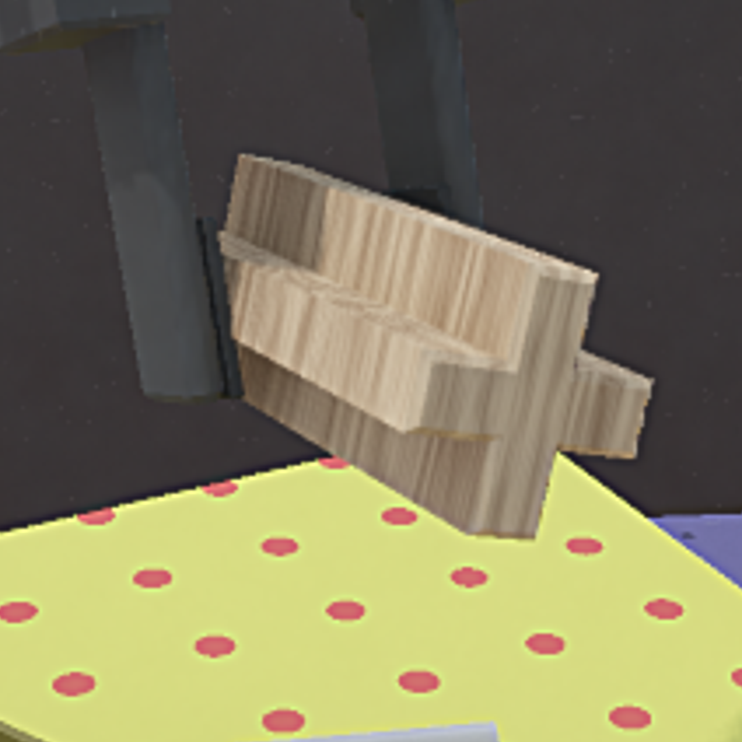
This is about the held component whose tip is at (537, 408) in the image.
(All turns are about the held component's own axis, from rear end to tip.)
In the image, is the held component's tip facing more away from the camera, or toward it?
toward

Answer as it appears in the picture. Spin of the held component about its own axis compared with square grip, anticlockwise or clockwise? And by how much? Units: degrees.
clockwise, 17°

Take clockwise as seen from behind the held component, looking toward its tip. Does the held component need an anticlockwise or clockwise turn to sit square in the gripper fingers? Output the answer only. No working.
clockwise
